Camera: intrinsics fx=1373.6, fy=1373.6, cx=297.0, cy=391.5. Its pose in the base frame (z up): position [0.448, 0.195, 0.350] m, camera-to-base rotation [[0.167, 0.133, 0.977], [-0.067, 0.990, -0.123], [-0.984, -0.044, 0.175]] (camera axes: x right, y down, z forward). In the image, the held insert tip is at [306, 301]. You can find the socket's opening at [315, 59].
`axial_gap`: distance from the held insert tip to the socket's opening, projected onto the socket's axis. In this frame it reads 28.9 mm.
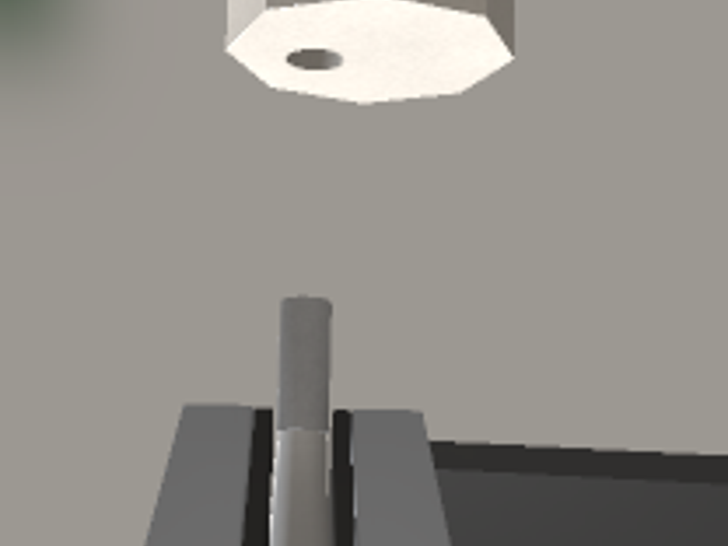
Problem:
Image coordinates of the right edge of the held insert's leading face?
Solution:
[331, 302]
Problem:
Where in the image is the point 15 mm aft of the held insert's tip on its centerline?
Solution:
[302, 424]
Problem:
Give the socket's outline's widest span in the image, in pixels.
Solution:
59
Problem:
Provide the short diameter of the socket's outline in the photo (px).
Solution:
22
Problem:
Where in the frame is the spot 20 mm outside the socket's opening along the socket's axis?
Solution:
[310, 221]
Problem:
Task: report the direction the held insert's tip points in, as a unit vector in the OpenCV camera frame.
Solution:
[0.03, -0.99, 0.13]
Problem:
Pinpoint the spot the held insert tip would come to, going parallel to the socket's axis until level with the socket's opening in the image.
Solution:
[313, 71]
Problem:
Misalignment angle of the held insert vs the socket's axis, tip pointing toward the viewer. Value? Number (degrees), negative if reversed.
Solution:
0
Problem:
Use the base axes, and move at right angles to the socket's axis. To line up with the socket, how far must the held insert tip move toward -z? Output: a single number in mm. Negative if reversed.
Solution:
0.8
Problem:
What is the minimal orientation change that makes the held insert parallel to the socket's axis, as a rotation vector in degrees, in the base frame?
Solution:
[0, 0, 0]
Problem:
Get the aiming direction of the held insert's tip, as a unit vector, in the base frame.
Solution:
[0.00, -1.00, 0.04]
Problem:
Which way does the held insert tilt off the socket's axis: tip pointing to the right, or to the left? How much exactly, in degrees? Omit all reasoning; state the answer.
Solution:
0°
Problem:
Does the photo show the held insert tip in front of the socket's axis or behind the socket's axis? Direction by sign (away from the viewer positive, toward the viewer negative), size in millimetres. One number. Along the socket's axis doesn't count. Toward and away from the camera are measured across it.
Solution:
4.0
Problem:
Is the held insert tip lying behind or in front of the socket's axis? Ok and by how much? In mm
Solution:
4.0 mm behind
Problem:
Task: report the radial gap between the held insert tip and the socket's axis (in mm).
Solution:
4.0
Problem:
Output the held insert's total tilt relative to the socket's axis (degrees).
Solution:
0
